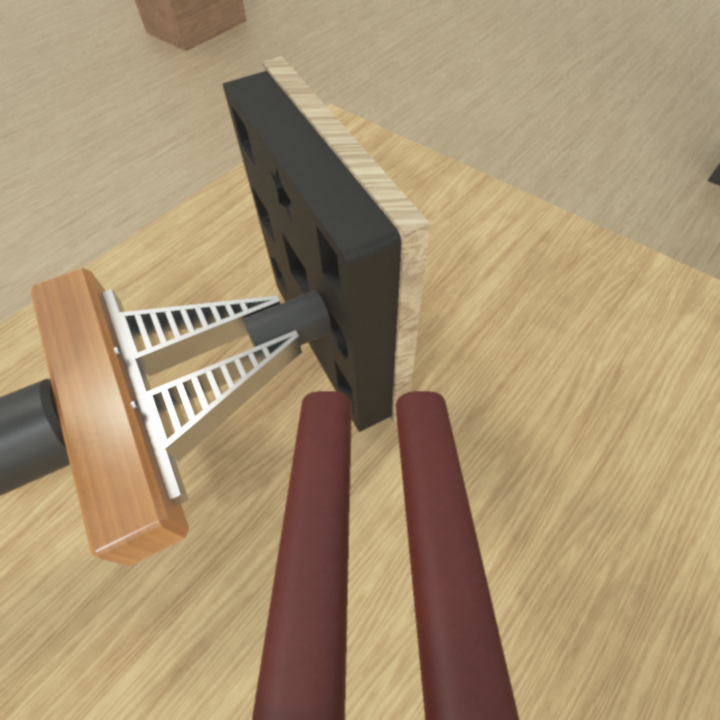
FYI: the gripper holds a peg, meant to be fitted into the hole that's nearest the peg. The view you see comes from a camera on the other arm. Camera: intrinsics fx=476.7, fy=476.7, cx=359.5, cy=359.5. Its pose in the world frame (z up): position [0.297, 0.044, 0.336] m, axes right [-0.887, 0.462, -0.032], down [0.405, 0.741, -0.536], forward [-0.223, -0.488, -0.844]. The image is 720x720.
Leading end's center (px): (323,311)
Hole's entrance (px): (338,337)
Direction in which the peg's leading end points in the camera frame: [0.89, -0.40, 0.23]
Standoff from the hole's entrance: 1 mm
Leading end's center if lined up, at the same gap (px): (336,338)
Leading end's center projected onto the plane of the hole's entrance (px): (325,310)
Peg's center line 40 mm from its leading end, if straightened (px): (258,339)
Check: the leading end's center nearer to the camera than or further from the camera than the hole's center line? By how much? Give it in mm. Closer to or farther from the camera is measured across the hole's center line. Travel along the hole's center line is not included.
Can't tell exactly from this view: somewhere between 3 mm nearer and 9 mm further. I'd look again from closer, or from another side.
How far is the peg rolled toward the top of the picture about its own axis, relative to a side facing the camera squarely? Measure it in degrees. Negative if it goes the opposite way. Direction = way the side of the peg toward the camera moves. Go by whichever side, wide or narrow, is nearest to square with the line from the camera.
33.5
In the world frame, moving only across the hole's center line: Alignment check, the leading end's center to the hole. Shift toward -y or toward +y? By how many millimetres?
+y, 15 mm
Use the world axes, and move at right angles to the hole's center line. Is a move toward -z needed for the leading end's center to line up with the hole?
Yes
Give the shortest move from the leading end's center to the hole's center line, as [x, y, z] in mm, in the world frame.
[0.0, 15.3, -7.6]
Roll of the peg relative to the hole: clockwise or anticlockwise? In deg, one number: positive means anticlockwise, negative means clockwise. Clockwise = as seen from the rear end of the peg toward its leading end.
-3.9
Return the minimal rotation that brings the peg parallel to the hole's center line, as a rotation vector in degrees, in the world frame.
[0, 0, 0]
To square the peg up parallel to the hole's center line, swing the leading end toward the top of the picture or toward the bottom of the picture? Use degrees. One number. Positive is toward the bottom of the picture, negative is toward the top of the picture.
-0.5
